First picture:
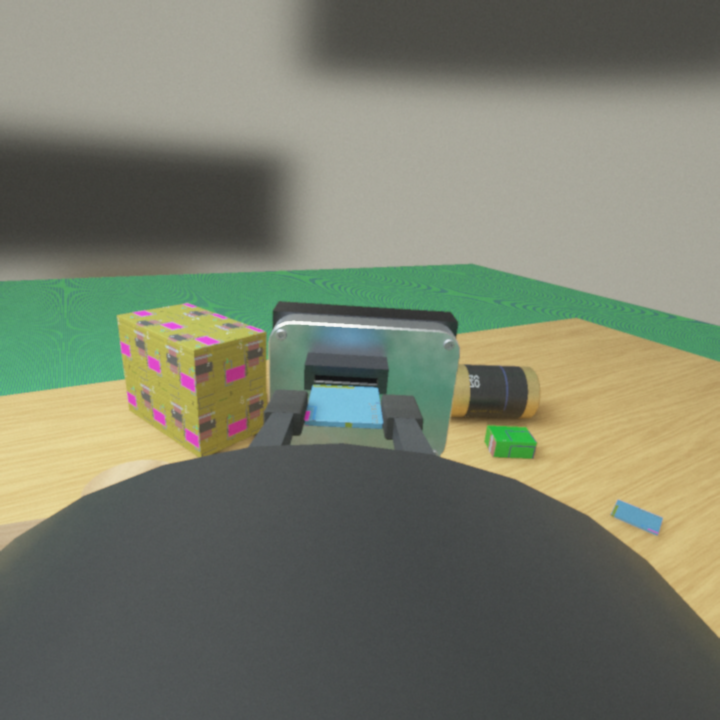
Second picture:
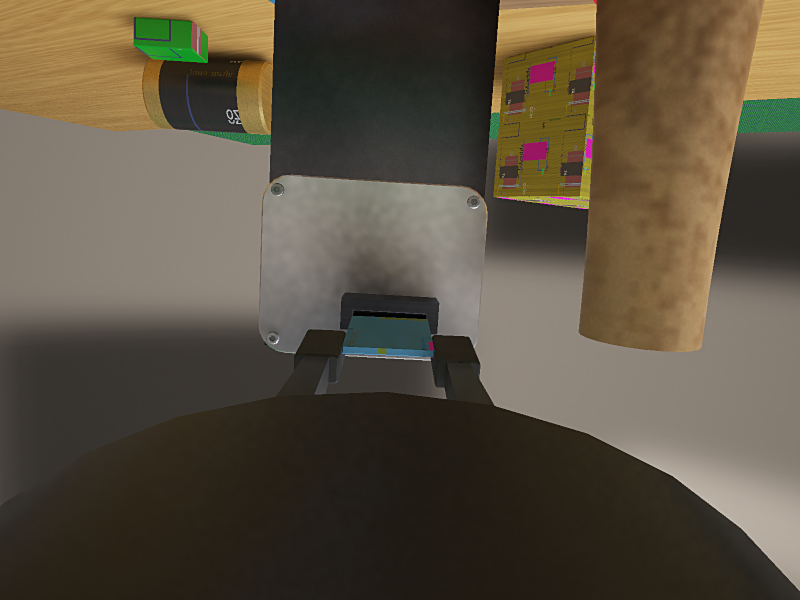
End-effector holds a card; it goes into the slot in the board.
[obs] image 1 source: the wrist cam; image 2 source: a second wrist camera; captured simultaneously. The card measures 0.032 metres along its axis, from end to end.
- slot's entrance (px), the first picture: (346,379)
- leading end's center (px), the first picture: (345,388)
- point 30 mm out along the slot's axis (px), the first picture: (344,416)
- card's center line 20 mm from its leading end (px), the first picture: (344,409)
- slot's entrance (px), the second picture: (389,316)
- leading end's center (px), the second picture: (389,320)
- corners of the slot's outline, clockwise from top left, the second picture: (353,310), (426,314), (425,321), (352,317)
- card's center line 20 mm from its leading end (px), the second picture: (388,338)
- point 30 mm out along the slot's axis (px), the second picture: (388,333)
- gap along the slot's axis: 8.4 mm
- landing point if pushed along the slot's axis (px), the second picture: (389,316)
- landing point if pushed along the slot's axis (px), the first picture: (345,379)

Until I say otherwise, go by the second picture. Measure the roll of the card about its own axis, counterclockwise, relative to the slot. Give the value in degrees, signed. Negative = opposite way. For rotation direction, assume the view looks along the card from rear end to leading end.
+1

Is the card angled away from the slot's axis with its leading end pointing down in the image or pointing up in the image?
up

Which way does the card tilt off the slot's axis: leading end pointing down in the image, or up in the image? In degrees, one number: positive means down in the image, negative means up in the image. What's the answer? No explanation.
-5
